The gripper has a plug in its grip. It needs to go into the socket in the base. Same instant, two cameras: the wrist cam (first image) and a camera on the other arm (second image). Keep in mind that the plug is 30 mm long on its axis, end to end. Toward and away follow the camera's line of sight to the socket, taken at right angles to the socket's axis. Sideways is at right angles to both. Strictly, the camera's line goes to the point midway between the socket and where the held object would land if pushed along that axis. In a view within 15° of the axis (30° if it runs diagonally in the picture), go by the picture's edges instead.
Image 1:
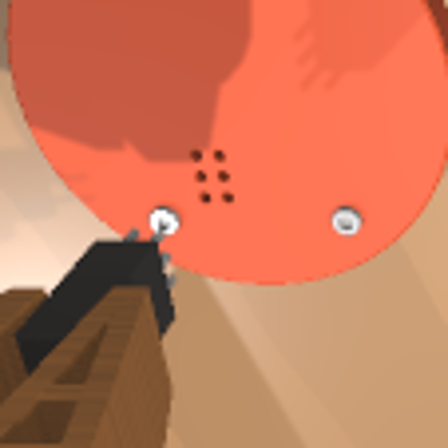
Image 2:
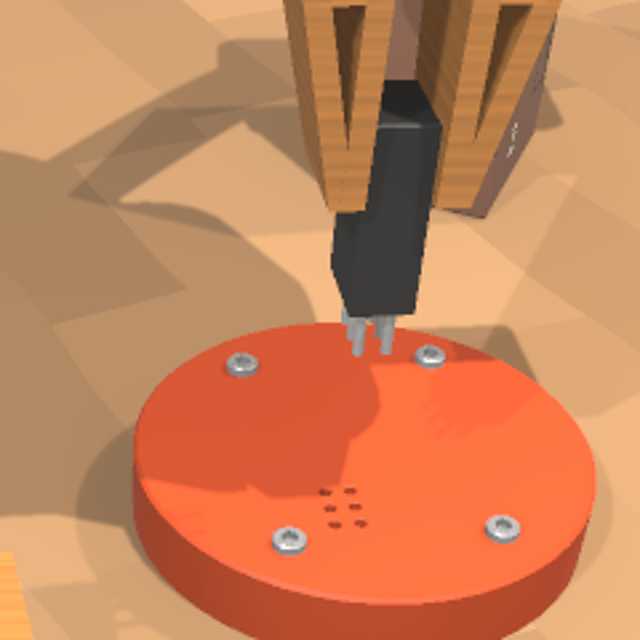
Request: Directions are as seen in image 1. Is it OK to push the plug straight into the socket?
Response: Yes. It's lined up and straight, so push it straight in.
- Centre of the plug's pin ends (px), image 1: (153, 256)
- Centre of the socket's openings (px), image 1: (211, 176)
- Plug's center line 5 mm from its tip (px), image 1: (140, 273)
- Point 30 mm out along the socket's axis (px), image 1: (144, 267)
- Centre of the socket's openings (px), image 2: (342, 506)
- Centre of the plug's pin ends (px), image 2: (365, 336)
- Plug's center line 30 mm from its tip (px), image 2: (395, 102)
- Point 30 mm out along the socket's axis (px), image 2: (367, 314)
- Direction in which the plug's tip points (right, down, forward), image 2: [-0.04, 0.72, 0.70]
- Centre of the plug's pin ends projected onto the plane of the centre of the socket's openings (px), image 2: (343, 506)
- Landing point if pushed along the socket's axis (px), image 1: (212, 176)
